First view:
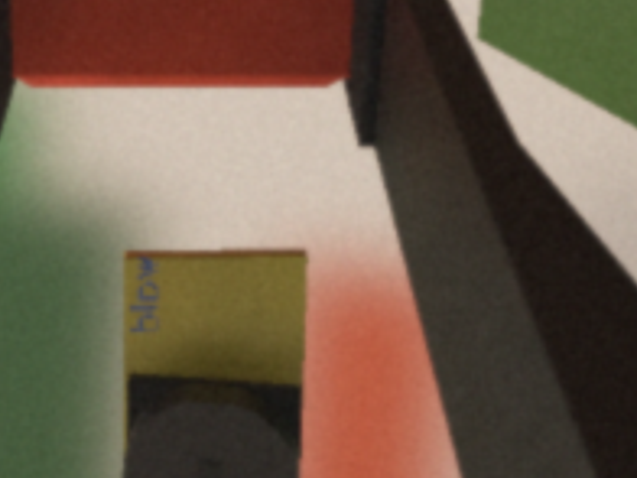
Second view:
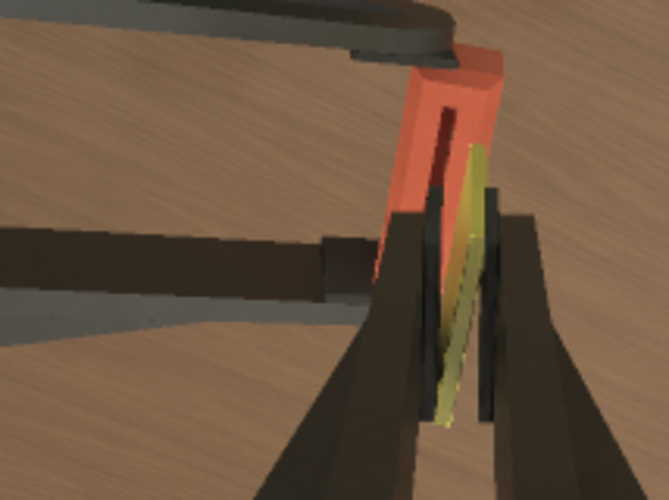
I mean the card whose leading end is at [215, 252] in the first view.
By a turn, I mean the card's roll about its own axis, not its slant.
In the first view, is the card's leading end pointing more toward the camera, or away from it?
Toward
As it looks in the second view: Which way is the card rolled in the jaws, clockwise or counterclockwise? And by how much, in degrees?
9 deg clockwise
